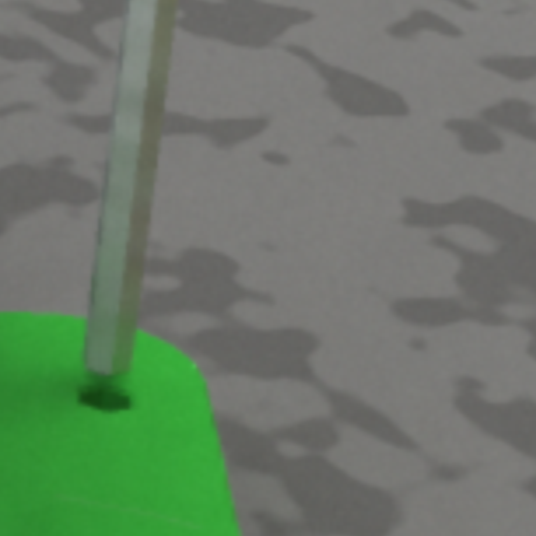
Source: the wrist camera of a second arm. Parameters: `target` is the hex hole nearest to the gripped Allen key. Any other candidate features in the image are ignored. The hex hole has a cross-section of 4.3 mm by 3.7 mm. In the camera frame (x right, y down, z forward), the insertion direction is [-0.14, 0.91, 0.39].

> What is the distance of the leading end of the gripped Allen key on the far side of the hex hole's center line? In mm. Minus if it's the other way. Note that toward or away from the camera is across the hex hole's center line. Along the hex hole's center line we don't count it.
2.6

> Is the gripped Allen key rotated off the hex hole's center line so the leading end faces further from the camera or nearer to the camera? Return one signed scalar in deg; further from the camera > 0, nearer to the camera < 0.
0

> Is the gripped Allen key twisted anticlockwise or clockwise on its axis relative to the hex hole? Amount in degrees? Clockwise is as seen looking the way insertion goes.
Can't tell exactly from this view: somewhere between 20° clockwise and 11° anticlockwise. A closer look or another angle would help.
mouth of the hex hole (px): (106, 397)
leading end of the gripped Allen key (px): (106, 367)
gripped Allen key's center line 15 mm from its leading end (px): (130, 170)
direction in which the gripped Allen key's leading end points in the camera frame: [-0.14, 0.91, 0.39]
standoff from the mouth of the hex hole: 1.2 mm
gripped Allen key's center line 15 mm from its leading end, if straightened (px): (130, 170)
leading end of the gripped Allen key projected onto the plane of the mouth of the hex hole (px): (104, 382)
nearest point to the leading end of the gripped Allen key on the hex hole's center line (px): (108, 382)
